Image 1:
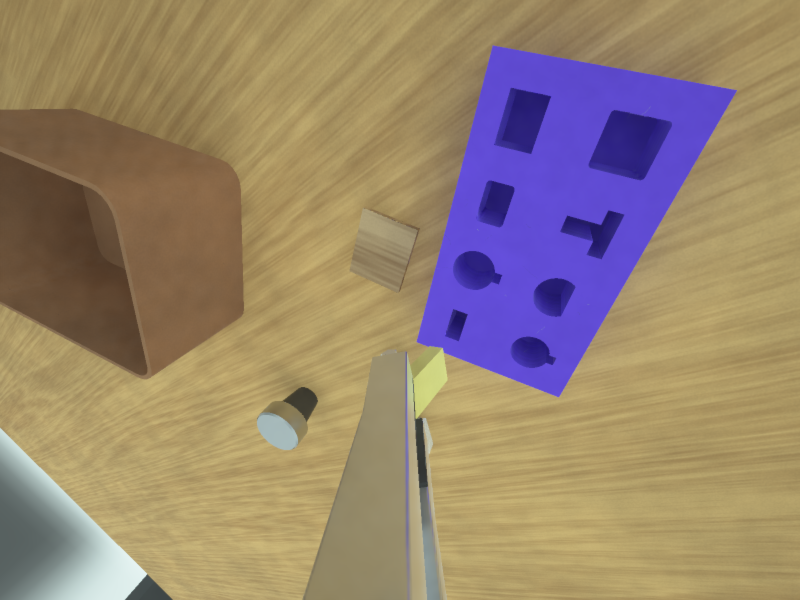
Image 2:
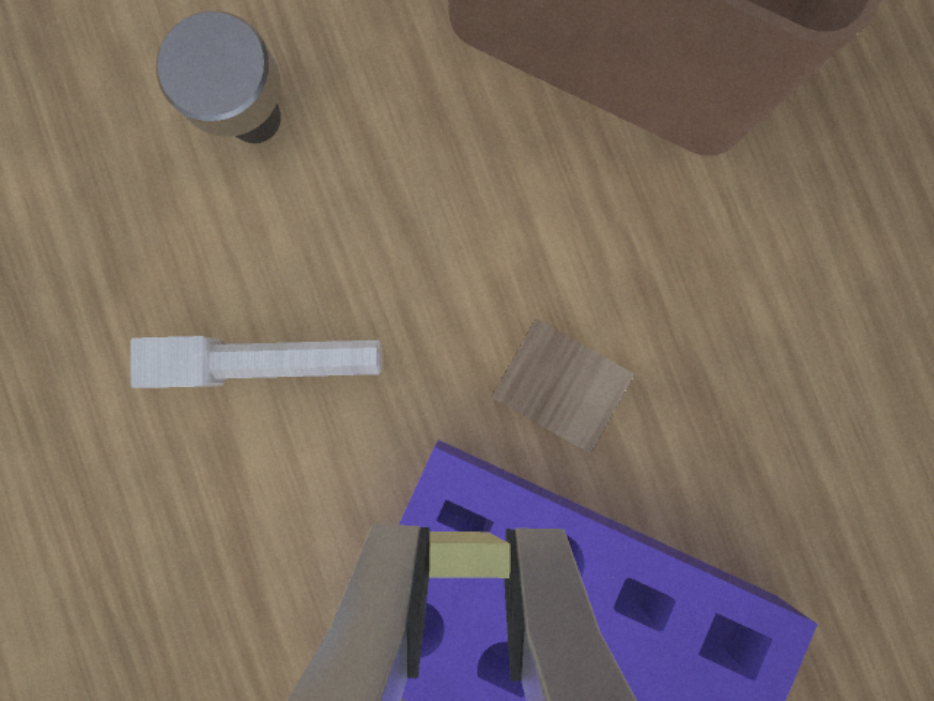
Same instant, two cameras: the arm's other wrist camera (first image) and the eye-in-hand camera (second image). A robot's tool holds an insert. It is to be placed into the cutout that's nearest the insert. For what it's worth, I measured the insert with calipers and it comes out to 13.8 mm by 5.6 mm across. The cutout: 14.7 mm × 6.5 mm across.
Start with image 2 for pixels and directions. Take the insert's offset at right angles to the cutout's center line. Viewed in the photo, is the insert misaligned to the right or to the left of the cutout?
Left

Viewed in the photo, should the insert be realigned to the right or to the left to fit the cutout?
Right

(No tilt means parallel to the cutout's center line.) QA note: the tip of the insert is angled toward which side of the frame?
Left

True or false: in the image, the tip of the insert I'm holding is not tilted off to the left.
False

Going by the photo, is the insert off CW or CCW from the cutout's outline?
It's off 23° CCW.

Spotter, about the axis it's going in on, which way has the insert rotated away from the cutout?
Counterclockwise

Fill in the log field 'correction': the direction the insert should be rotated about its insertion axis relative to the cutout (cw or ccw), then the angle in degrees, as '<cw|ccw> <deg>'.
cw 23

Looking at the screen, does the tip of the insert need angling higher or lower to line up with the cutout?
Higher

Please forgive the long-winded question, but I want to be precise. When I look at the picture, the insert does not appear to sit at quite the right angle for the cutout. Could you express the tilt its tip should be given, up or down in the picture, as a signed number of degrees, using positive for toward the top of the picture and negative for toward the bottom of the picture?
+10°
